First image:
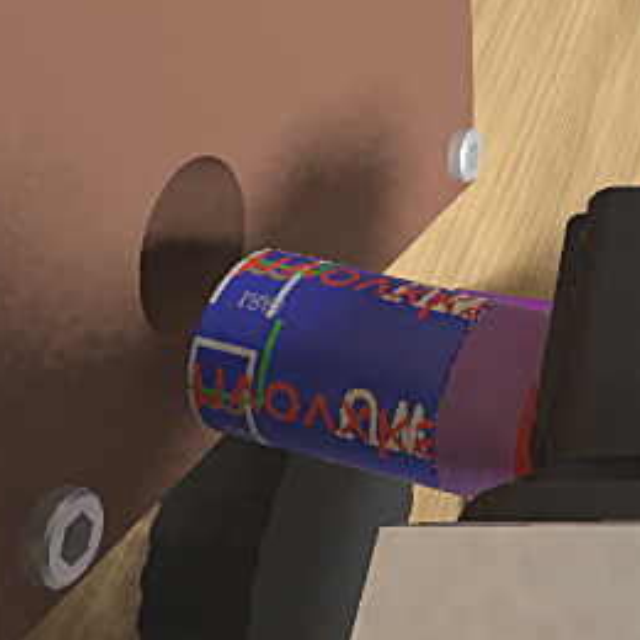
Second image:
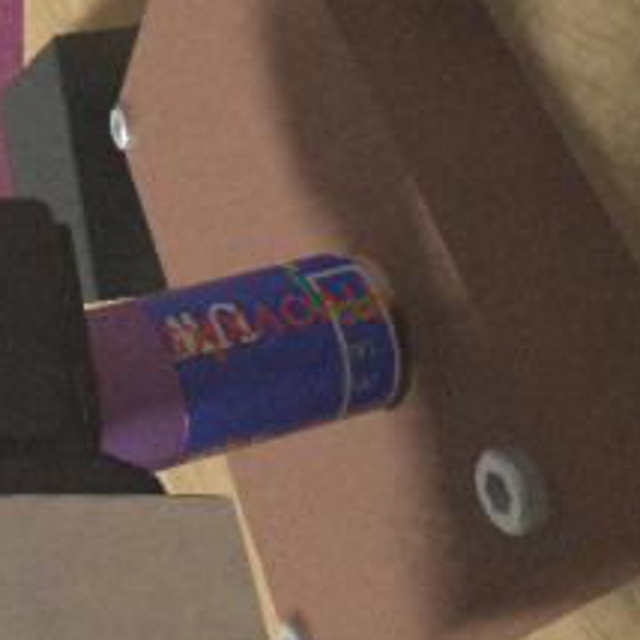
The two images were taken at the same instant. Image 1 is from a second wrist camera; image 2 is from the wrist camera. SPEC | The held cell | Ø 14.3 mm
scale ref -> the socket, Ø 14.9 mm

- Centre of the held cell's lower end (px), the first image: [244, 337]
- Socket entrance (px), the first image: [195, 249]
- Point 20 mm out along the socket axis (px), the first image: [436, 275]
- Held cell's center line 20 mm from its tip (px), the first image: [475, 395]
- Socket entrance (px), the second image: [369, 330]
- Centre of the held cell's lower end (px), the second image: [351, 330]
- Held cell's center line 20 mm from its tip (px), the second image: [150, 382]
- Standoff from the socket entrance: 4.8 mm
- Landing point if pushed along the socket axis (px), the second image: [401, 322]
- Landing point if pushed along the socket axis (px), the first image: [186, 331]
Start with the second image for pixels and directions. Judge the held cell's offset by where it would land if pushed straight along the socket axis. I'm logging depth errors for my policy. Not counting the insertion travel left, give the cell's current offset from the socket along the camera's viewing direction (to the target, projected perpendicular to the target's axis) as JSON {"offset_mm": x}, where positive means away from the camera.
{"offset_mm": -6.5}
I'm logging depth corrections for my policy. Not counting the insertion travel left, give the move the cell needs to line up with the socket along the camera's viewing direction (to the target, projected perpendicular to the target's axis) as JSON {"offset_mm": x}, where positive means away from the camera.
{"offset_mm": 6.5}
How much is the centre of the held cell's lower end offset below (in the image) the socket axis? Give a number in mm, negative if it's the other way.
-0.3
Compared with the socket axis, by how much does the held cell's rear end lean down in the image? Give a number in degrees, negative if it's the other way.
5
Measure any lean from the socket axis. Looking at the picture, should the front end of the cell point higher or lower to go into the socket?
lower
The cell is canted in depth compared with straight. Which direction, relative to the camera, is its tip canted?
Away from the camera
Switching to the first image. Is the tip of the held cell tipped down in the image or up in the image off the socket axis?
Up
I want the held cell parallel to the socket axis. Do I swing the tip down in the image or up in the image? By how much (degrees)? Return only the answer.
Down, 6 degrees
